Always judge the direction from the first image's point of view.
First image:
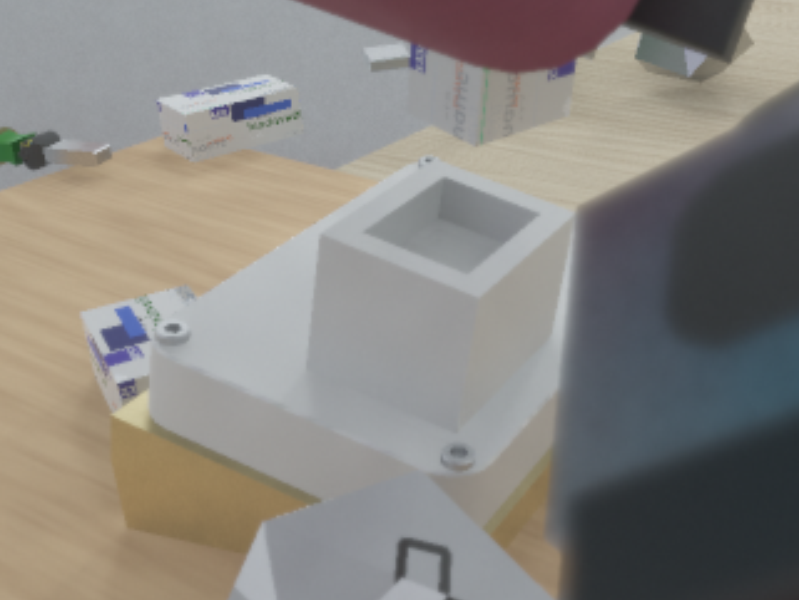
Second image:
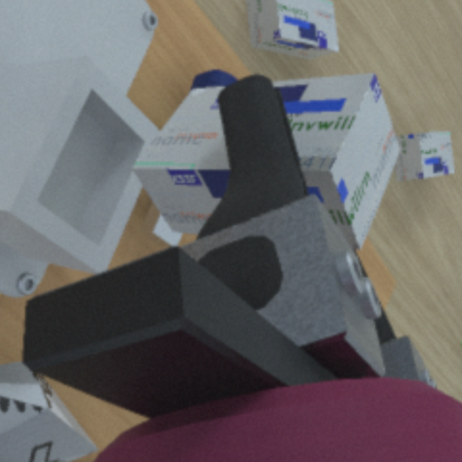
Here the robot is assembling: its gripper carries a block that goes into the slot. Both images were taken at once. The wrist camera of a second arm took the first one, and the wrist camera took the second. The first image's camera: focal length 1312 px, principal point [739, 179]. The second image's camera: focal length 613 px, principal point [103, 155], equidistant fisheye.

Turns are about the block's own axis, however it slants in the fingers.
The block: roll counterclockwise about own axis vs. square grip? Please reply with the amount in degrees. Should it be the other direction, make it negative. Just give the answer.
-16
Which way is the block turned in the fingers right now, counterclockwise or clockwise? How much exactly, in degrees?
Clockwise, 16°
